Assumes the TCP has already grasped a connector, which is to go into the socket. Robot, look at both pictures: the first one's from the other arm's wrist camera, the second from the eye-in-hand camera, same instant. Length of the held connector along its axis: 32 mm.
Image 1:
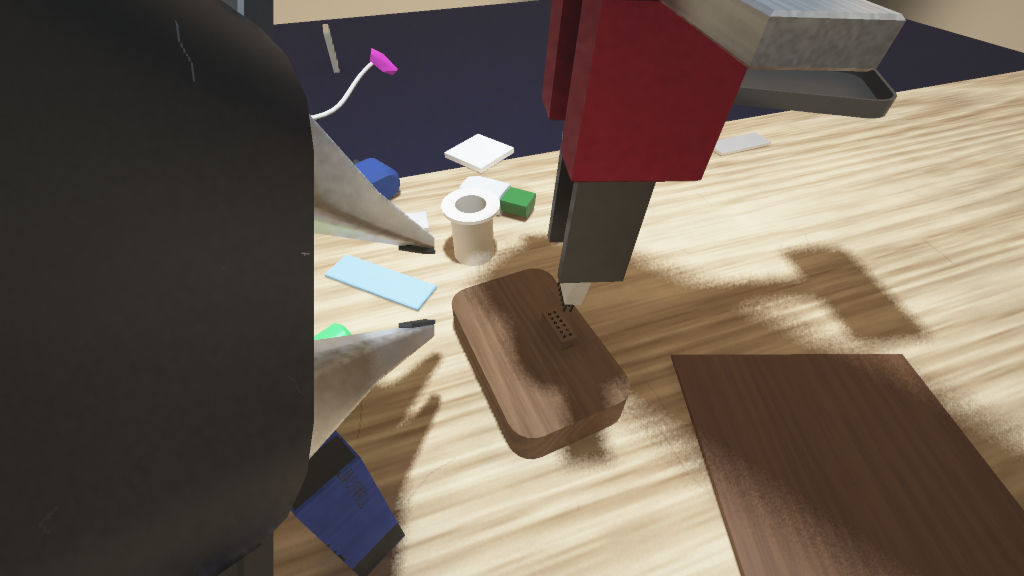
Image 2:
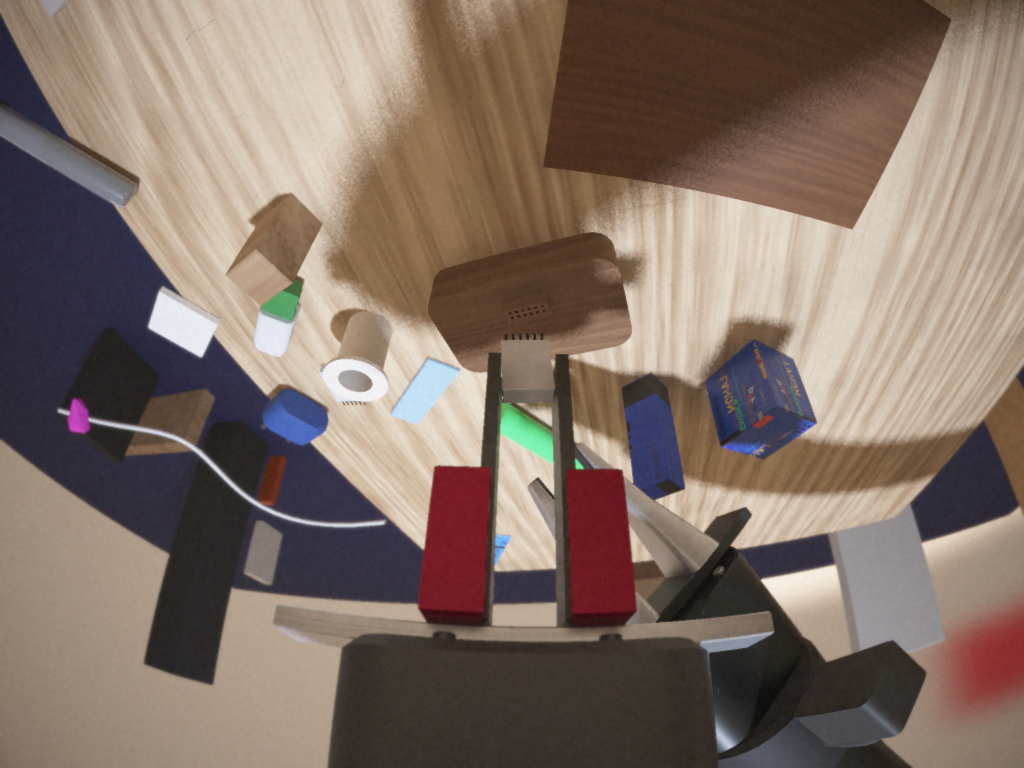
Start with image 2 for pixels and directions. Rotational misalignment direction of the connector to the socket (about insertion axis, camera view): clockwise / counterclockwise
clockwise

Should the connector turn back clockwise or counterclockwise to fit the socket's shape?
counterclockwise

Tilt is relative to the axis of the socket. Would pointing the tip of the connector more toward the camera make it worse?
No

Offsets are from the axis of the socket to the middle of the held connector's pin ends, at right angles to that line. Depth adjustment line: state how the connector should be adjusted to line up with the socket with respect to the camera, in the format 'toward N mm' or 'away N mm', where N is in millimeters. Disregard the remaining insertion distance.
away 0.8 mm

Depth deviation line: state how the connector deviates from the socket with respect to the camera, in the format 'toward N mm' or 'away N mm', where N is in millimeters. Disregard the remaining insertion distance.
toward 0.8 mm

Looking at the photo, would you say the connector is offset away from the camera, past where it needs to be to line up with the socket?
No

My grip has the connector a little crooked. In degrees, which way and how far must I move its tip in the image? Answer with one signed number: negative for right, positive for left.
-3°

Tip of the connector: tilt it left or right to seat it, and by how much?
Right by 3°

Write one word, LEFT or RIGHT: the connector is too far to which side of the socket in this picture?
LEFT

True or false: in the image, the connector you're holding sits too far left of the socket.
True
